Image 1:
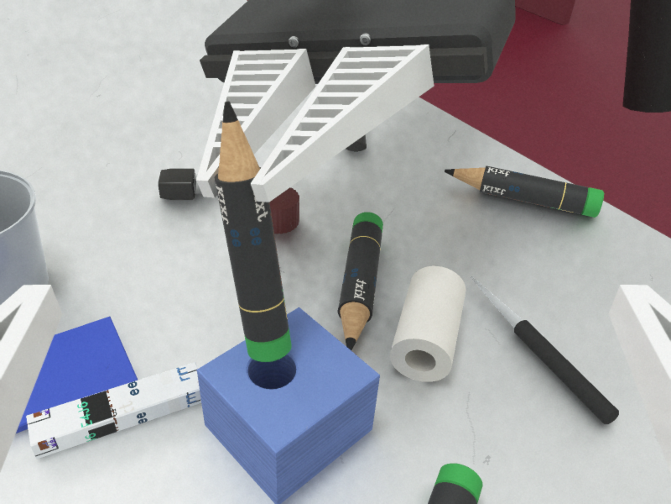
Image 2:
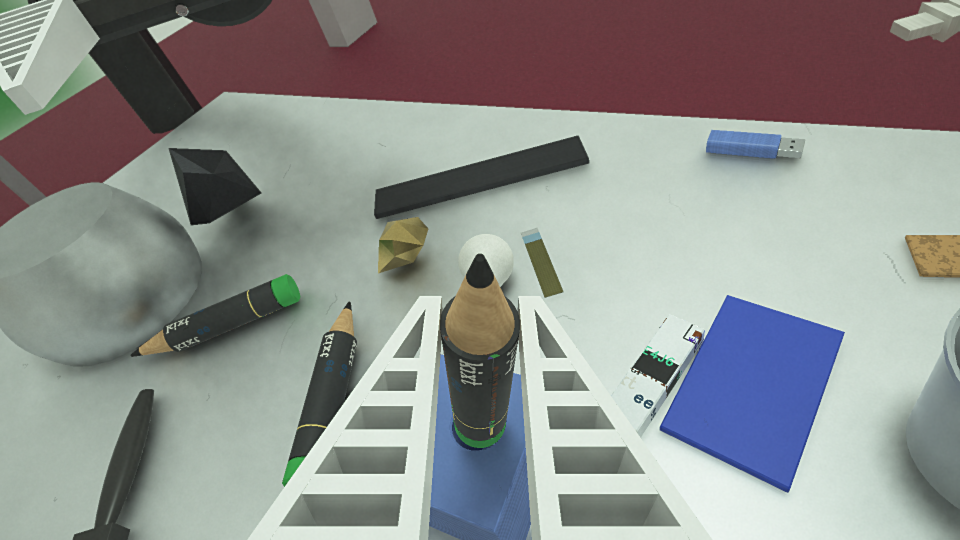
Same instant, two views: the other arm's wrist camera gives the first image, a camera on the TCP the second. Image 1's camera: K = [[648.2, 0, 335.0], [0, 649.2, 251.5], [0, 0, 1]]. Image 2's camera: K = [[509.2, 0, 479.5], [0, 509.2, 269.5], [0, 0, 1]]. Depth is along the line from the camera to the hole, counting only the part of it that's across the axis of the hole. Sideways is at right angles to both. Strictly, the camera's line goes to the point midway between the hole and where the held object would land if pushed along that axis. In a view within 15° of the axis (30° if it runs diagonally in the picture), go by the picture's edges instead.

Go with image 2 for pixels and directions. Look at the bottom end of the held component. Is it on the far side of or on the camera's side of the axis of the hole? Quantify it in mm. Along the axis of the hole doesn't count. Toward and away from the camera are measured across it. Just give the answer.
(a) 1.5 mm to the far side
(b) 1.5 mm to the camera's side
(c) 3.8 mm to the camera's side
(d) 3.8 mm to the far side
c
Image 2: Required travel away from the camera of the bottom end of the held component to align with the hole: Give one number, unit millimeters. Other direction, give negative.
3.8
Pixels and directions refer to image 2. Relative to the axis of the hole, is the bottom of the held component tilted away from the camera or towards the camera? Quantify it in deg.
away, 15°
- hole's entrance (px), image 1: (272, 368)
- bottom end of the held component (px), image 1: (270, 350)
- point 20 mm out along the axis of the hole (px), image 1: (271, 334)
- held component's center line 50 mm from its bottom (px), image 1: (250, 236)
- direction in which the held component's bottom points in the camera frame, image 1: [0.10, 0.89, 0.44]
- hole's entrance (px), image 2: (477, 423)
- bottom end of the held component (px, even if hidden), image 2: (480, 422)
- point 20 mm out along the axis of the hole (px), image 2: (463, 395)
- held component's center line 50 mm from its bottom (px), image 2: (480, 365)
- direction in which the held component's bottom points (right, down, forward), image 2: [0.00, 0.54, 0.84]
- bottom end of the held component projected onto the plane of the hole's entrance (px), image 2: (484, 430)
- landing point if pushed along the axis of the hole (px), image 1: (270, 361)
